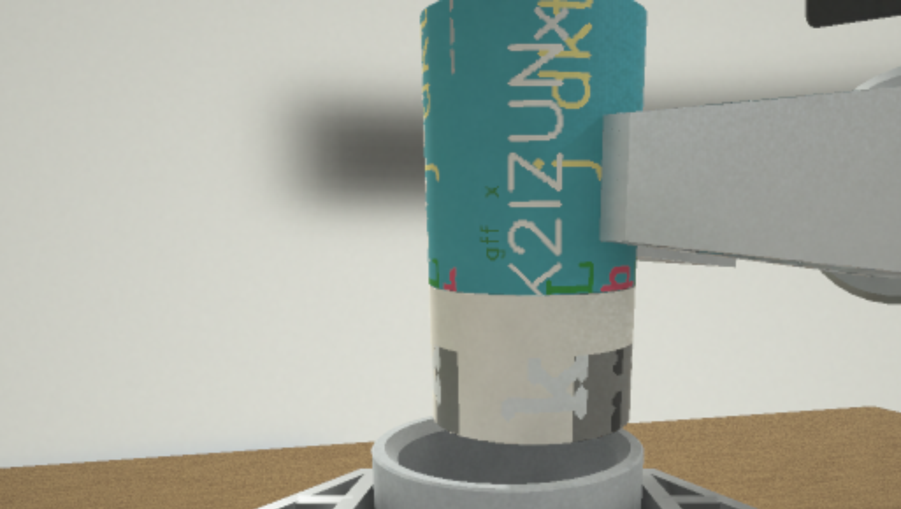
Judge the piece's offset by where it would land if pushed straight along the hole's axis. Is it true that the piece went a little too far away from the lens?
Yes
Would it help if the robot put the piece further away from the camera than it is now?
No
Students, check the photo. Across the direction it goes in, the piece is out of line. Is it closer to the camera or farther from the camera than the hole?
Farther
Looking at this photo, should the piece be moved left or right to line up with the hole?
It should be moved left.
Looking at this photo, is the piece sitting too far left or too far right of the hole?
It's sitting too far right.
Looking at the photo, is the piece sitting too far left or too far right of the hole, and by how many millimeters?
Too far right, 3.9 mm
